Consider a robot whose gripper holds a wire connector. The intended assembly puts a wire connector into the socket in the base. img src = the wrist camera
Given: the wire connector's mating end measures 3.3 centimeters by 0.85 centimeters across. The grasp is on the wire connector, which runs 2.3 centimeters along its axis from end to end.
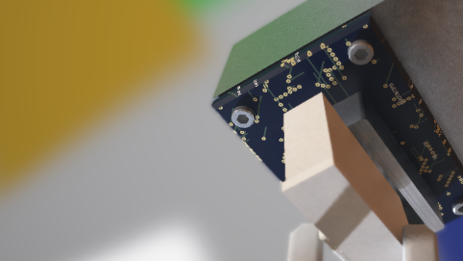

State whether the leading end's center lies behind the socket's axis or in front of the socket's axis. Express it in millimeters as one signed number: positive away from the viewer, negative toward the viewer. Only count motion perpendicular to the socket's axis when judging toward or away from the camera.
-12.7
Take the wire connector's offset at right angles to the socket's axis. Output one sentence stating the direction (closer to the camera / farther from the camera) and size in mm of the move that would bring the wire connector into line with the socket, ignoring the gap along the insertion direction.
Move it 12.7 mm farther from the camera.
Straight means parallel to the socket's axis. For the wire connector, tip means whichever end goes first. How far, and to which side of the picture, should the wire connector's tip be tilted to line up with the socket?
5° to the right
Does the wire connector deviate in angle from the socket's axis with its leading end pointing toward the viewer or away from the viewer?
Away
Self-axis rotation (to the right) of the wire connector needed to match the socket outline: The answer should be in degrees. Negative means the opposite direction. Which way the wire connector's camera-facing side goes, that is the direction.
-1
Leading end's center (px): [346, 159]
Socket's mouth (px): [378, 194]
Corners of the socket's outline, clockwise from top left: [321, 155], [358, 137], [426, 226], [394, 239]
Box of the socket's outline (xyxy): [321, 137, 426, 239]
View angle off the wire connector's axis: 39 degrees
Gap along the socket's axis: 1.3 mm
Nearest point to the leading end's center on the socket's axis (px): [379, 198]
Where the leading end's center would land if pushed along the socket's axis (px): [346, 155]
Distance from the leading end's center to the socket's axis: 14.1 mm
